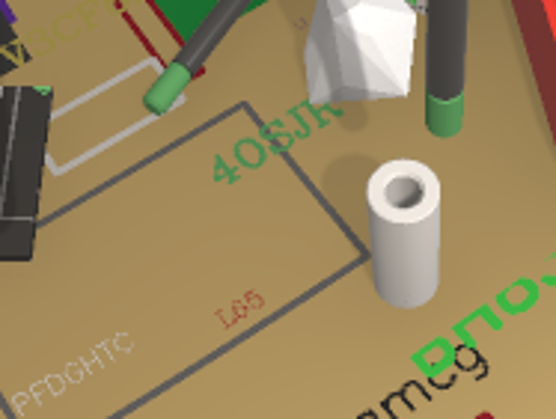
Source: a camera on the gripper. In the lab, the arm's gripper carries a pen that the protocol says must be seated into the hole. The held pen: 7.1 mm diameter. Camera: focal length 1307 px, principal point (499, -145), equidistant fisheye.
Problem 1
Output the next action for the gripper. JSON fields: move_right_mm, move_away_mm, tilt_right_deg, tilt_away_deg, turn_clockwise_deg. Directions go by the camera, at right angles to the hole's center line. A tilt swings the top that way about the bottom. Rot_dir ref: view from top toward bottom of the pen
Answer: {"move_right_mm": -8.2, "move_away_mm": 1.7, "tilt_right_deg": 0, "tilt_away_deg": 0, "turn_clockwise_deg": 0}
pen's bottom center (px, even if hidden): (444, 124)
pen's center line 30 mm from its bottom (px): (446, 35)
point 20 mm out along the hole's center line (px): (402, 142)
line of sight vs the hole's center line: 29°
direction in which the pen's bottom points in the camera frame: [-0.05, 0.68, 0.73]
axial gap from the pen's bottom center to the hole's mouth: 30 mm
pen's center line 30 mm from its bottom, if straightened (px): (446, 35)
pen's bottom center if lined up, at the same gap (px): (401, 117)
